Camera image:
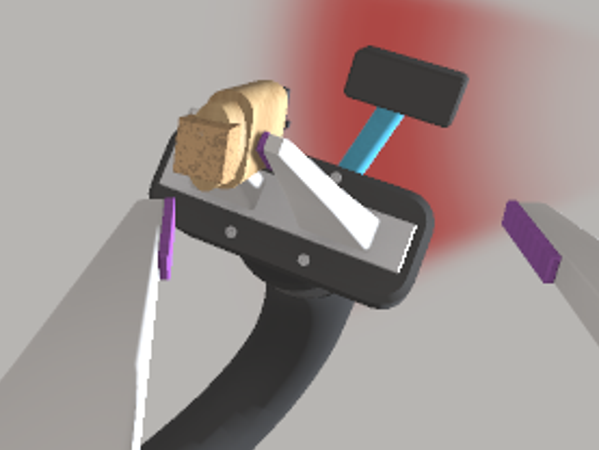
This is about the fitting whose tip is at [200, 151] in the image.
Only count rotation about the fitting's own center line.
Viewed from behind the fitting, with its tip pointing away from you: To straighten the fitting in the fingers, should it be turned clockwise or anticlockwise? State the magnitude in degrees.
6° anticlockwise
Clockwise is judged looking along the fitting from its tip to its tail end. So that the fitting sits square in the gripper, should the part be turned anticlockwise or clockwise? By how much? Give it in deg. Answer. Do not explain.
6° clockwise
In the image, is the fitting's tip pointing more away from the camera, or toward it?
Toward
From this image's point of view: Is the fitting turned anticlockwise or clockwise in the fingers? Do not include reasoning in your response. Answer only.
Anticlockwise
